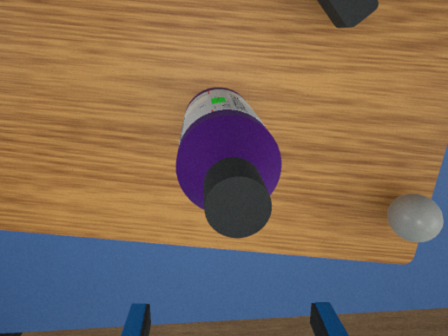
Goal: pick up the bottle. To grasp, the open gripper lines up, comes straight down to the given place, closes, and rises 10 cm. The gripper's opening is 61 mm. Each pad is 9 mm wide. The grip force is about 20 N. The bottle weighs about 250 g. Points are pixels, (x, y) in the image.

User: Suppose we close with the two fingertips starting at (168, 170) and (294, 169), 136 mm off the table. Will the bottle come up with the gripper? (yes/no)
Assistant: yes
